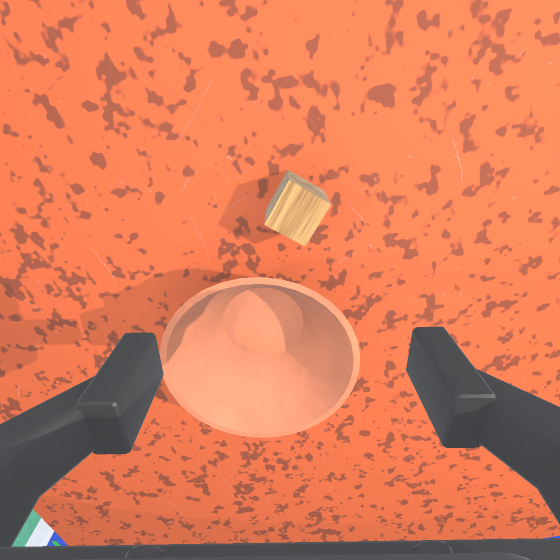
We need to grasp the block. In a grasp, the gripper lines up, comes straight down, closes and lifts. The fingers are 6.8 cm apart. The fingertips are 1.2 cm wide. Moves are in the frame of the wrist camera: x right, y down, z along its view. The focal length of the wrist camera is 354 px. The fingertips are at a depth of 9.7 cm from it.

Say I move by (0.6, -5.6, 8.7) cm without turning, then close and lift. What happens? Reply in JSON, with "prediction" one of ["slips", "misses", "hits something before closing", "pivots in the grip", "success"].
{"prediction": "success"}

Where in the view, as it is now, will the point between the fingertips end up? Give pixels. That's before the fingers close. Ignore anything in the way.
(294, 211)

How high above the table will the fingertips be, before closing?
1.5 cm

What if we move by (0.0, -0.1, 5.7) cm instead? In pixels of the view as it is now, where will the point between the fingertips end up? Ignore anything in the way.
(282, 324)

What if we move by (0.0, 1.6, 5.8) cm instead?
(282, 362)

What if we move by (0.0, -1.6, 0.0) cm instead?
(284, 294)
